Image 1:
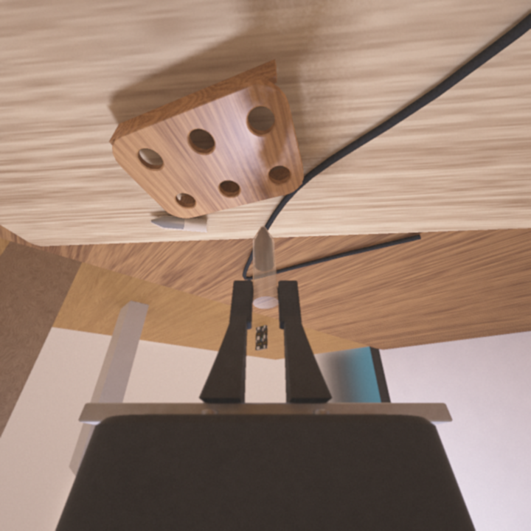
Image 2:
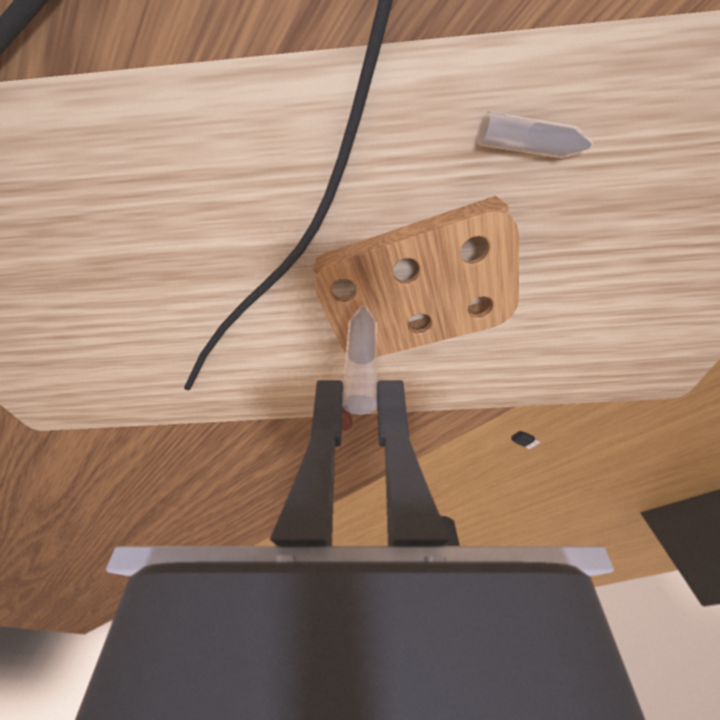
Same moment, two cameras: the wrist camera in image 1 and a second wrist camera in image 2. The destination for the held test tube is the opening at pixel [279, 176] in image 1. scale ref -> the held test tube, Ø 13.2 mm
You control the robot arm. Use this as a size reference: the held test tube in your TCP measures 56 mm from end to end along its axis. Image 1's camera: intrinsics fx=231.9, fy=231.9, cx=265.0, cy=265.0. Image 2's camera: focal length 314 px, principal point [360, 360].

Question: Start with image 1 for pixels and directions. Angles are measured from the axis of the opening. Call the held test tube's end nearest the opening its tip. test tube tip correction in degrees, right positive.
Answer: 3
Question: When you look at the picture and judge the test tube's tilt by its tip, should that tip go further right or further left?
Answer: The tip should go further right.
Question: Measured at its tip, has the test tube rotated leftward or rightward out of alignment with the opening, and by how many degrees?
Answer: Leftward, 3°
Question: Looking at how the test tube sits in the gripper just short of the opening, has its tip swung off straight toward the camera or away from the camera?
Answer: Its tip has swung 8° away from the camera.
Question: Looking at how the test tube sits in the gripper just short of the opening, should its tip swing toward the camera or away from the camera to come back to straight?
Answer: Its tip should swing 8° toward the camera.
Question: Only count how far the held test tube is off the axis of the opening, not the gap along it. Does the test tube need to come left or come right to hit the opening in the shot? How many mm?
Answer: Right, 11.7 mm
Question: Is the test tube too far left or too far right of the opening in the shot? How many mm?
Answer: Left, 11.7 mm
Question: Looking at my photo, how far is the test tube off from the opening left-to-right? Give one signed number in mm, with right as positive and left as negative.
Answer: -11.7 mm
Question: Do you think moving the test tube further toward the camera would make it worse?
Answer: No
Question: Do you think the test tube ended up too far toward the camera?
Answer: No
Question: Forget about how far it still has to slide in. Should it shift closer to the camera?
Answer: Yes
